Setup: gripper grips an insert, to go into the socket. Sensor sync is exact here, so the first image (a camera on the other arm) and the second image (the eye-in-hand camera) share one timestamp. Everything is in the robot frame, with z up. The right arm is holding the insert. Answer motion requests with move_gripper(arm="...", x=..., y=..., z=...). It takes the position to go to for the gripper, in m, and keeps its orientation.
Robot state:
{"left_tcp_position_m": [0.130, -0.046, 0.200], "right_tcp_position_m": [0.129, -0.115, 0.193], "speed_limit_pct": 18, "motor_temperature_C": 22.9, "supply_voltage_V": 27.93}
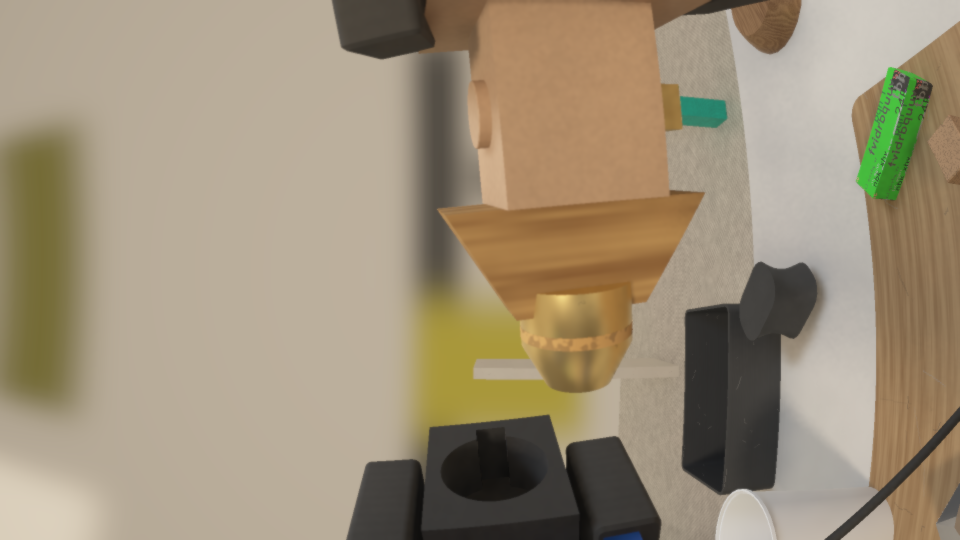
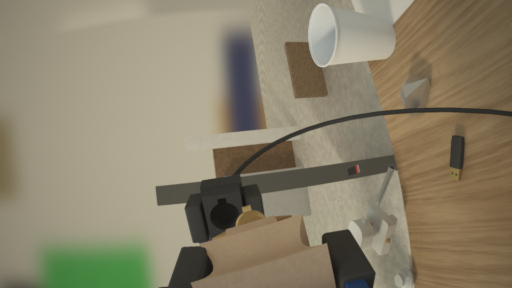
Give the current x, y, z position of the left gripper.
[0.130, -0.046, 0.200]

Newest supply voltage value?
27.93 V
